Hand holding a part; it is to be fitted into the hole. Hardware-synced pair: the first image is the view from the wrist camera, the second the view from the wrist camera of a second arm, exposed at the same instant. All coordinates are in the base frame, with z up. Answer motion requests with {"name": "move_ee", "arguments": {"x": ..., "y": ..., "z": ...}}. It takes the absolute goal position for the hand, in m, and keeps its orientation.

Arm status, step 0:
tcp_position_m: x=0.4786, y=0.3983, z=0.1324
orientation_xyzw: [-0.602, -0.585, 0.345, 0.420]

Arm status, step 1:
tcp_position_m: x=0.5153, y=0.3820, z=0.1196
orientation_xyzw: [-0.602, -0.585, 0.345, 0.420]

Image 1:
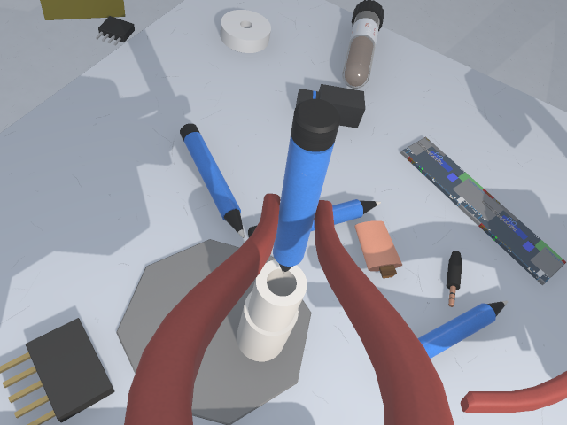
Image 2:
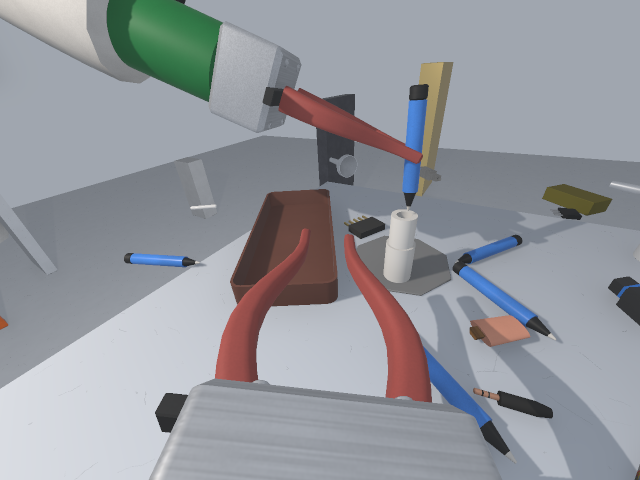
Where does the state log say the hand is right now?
x=0.5153, y=0.3820, z=0.1196
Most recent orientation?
[-0.602, -0.585, 0.345, 0.420]
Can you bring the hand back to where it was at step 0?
{"name": "move_ee", "arguments": {"x": 0.4786, "y": 0.3983, "z": 0.1324}}
